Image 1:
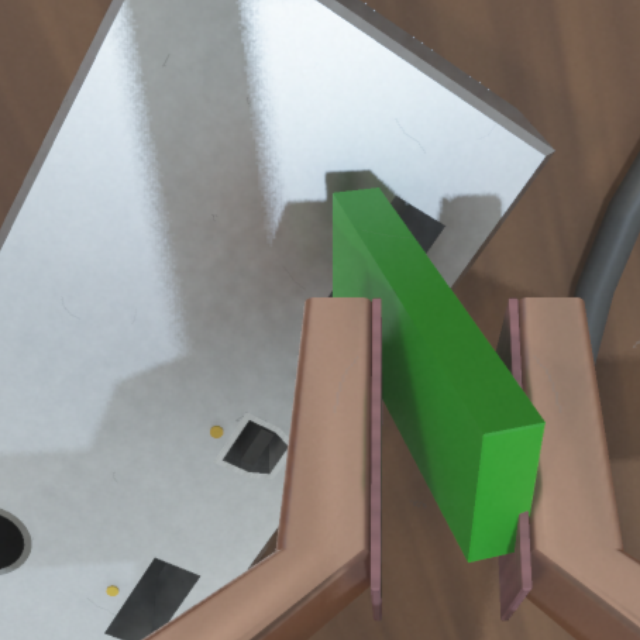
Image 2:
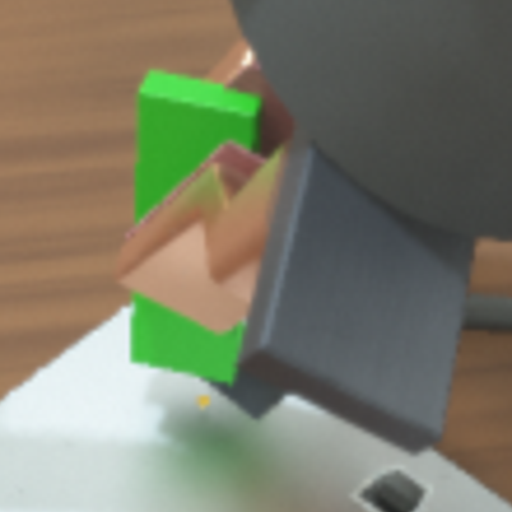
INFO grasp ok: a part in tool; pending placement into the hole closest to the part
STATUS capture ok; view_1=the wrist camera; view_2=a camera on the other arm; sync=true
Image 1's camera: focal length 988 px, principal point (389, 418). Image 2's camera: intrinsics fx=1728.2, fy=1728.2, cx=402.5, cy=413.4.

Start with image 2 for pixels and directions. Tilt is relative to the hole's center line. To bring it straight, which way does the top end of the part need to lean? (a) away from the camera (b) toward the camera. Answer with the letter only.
b
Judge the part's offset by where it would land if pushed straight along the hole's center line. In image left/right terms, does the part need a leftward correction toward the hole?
No
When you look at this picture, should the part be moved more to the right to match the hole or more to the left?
right
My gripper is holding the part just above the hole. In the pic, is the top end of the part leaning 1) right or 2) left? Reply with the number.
1
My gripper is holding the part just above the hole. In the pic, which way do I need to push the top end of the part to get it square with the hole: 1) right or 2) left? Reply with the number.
2
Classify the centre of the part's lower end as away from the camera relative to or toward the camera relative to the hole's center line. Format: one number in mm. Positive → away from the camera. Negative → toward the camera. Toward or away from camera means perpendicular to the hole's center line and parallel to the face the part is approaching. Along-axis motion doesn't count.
-2.1
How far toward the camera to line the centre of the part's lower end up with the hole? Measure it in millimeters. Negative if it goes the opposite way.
-2.1
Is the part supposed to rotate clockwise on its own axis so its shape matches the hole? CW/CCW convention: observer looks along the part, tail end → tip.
Yes
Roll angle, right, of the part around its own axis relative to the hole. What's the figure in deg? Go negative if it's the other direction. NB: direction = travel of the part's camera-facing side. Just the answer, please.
33
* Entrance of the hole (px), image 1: (383, 265)
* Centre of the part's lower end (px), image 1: (354, 247)
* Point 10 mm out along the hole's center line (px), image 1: (392, 295)
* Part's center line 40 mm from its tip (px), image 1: (473, 442)
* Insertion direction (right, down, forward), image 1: [-0.12, -0.52, 0.85]
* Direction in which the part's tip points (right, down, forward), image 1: [-0.31, -0.60, 0.73]
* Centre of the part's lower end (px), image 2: (186, 362)
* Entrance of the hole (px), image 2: (235, 375)
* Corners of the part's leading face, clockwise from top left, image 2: (140, 339), (241, 360), (232, 384), (129, 363)
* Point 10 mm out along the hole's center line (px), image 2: (228, 334)
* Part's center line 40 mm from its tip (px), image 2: (199, 141)
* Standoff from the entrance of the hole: 7.8 mm
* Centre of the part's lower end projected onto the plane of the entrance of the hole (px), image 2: (192, 394)
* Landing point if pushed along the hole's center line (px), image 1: (349, 225)
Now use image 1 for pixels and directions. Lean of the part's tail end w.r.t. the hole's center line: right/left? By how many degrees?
Right, 9 degrees
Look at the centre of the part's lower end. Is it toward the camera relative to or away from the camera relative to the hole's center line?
Toward
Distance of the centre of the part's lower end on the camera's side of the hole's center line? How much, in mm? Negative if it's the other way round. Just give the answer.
6.8
